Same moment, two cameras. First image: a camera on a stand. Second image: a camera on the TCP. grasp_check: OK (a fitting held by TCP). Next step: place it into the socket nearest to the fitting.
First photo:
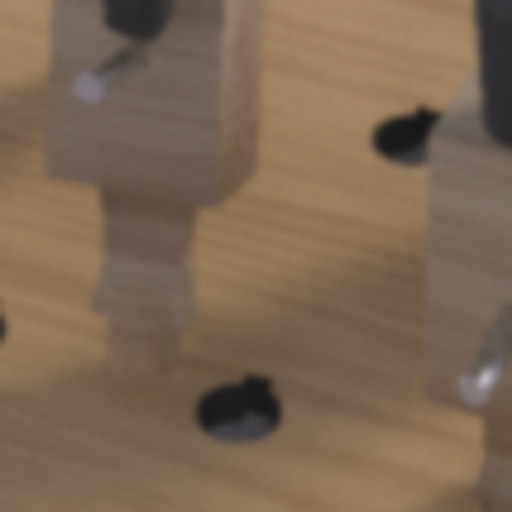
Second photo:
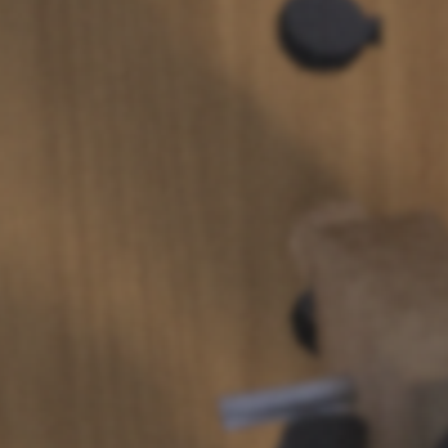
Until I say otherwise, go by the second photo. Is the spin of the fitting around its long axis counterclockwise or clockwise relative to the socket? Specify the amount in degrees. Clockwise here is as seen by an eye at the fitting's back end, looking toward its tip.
Counterclockwise, 2 degrees
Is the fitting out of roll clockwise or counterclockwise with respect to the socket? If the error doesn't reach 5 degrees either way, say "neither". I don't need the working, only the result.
neither
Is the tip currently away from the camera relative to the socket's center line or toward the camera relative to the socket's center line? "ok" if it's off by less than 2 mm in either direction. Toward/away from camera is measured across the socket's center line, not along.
Toward
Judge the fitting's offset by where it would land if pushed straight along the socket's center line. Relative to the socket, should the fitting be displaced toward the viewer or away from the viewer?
Away from the viewer
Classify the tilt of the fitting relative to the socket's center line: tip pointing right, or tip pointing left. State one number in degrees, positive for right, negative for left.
-18
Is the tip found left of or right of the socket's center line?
Left
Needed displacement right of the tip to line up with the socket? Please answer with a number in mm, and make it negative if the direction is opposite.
3
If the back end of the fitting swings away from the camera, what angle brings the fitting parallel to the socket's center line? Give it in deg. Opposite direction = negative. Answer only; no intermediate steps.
11
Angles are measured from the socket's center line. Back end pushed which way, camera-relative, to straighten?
Away from the camera.
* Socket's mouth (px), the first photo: (238, 412)
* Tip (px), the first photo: (142, 373)
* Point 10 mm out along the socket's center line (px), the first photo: (237, 327)
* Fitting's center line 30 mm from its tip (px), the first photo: (157, 46)
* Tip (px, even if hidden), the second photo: (326, 233)
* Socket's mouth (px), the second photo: (333, 322)
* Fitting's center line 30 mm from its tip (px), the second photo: (417, 376)
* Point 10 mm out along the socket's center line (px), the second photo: (317, 380)
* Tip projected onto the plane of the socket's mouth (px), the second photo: (328, 227)
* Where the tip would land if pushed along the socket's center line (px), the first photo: (143, 383)
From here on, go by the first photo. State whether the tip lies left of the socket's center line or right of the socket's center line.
Left
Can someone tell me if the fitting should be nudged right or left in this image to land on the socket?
It should be nudged right.
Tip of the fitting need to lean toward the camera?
No
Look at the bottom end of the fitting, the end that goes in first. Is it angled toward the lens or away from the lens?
toward
